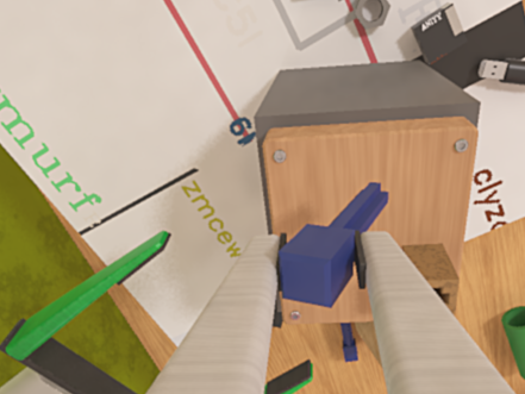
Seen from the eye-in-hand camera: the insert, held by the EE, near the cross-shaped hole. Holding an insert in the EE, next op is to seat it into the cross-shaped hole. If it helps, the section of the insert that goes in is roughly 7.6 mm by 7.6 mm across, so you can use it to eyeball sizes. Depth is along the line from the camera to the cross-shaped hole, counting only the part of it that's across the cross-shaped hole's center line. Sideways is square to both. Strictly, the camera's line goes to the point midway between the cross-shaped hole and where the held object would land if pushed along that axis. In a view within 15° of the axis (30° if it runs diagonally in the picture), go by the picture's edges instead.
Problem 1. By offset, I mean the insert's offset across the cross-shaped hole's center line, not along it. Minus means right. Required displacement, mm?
-6.9 mm
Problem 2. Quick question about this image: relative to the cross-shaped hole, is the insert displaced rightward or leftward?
It's displaced leftward.
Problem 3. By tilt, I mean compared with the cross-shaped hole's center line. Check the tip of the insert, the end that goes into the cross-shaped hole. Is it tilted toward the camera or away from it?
Away from it
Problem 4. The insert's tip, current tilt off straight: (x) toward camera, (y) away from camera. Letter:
y
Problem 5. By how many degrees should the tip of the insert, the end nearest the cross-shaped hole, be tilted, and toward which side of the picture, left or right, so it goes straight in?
19° to the left
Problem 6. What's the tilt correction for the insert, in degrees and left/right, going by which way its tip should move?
19° left
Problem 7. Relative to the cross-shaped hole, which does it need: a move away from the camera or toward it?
away
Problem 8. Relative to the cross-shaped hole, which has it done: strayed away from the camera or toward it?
toward
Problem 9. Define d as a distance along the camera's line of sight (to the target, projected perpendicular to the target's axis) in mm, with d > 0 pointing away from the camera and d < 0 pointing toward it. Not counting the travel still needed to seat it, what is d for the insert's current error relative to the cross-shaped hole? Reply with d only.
-42.8
